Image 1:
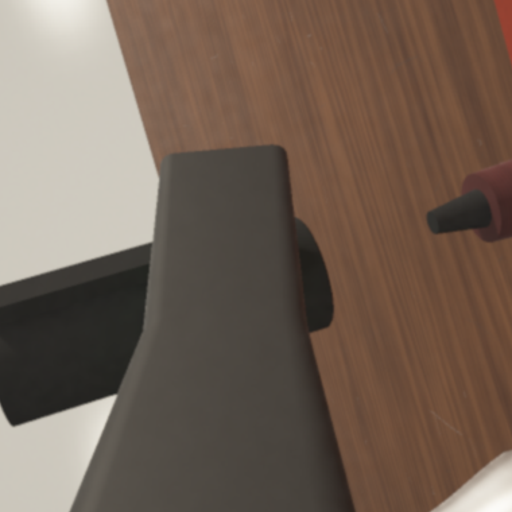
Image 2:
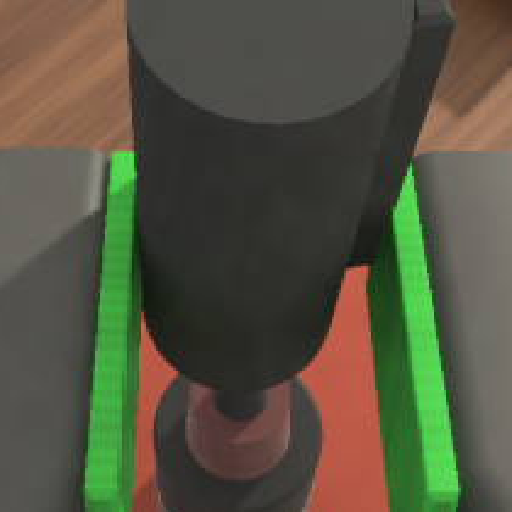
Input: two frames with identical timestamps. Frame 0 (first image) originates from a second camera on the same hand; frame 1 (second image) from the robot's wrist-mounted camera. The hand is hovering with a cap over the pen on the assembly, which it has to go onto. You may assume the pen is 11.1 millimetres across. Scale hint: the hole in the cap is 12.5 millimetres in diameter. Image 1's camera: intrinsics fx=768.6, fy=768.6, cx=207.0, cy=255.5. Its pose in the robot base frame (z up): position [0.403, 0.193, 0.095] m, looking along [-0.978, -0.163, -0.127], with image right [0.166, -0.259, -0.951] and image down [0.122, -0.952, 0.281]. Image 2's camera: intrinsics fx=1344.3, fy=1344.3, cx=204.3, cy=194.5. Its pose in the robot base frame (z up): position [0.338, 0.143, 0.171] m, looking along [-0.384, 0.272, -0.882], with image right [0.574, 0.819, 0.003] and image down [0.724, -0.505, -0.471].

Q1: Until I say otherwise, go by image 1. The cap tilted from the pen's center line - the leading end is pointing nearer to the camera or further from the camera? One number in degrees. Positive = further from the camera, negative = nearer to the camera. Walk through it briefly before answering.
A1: If it were straight, the cap would be seen about 76° from end-on
It's seen about 74° from end-on
Its back end leans 76 - 74 = 2° nearer to the camera, so its leading end points further from the camera
Final answer: 2

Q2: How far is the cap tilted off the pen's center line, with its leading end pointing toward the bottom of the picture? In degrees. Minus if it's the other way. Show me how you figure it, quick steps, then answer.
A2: Leading end at [310, 271]
30 mm back along its center line: [94, 337]
If it were straight, that would be at [94, 337]
The difference has a component of 0.1 px toward the bottom of the picture
At about 7.75 px/mm, that's 0.1 / 7.75 = 0.0 mm
Its back end leans asin(0.0 / 30) = 0° that way
Final answer: 0
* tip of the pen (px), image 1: [432, 222]
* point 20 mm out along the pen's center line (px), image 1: [296, 263]
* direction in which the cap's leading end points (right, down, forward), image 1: [0.95, -0.28, 0.15]
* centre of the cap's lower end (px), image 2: [237, 303]
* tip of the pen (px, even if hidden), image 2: [242, 368]
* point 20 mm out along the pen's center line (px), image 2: [249, 281]
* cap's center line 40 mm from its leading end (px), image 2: [267, 26]
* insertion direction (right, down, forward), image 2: [0.00, 0.47, 0.88]
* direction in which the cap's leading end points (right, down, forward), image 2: [-0.02, 0.46, 0.89]
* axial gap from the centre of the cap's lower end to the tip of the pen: 18.5 mm
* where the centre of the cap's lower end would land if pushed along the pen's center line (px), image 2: [232, 381]
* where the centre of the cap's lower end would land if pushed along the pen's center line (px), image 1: [436, 233]

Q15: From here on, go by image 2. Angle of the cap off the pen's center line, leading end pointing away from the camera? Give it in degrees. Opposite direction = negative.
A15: 1

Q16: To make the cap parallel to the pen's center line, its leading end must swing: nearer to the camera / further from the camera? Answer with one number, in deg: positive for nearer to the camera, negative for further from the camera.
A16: 1
